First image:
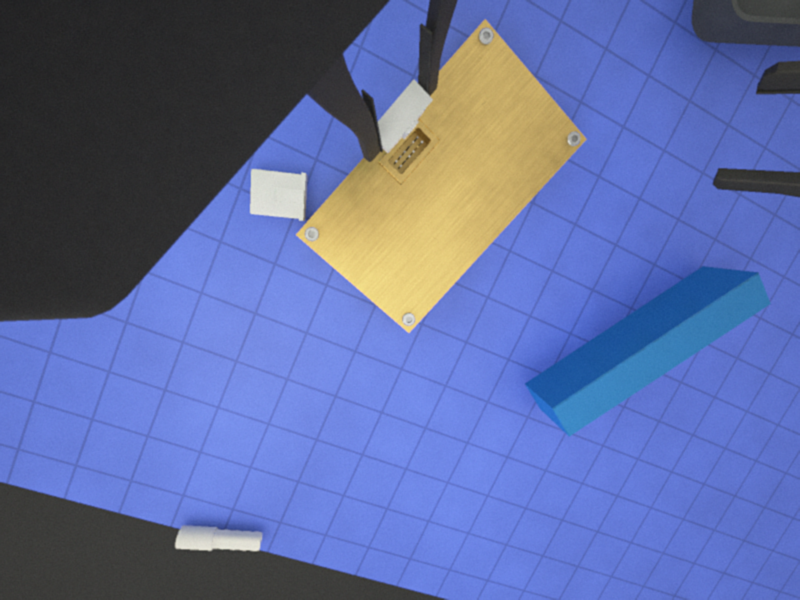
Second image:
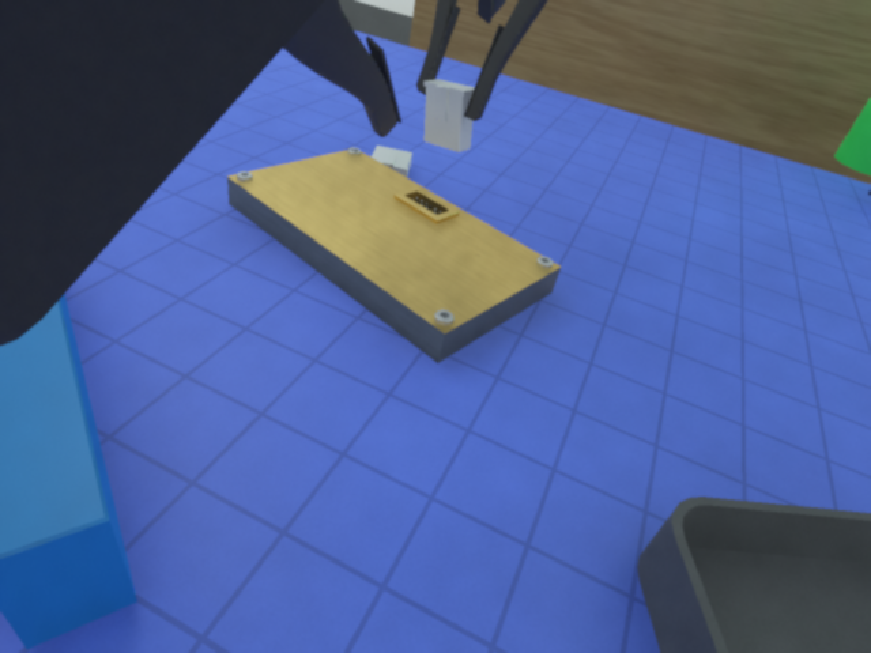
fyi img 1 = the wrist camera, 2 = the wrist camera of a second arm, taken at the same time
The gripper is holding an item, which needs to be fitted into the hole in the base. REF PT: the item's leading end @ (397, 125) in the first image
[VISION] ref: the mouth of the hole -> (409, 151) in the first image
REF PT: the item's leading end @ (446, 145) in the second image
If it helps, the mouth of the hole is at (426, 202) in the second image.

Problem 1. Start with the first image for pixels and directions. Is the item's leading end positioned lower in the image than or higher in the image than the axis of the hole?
higher

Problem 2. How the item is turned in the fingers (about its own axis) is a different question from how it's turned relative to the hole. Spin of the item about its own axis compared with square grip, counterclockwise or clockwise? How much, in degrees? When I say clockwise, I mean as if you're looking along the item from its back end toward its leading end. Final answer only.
0°

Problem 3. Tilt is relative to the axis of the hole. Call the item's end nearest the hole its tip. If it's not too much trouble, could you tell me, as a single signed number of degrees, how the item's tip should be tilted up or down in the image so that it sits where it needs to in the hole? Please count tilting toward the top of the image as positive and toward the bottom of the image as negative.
-6°

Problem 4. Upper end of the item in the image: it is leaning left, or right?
left

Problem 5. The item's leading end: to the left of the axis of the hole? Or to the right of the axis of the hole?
left

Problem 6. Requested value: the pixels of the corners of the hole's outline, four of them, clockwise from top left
(418, 126), (431, 140), (401, 175), (387, 161)

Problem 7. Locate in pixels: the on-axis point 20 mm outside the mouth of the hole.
(416, 142)

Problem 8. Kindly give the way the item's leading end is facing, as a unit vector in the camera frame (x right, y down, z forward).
[-0.04, -0.30, 0.95]

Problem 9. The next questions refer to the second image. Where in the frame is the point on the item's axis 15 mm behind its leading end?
(449, 110)

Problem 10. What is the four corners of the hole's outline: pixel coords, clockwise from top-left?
(403, 195), (417, 190), (450, 210), (437, 215)

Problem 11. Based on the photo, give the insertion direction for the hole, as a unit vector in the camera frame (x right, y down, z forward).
[-0.17, 0.77, 0.62]

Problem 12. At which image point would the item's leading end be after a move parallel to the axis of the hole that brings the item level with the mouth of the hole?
(437, 195)

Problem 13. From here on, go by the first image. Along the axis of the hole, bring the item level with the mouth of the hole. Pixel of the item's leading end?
(391, 139)

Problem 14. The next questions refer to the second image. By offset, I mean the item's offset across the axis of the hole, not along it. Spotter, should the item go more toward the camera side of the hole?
Yes

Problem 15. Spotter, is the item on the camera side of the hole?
No
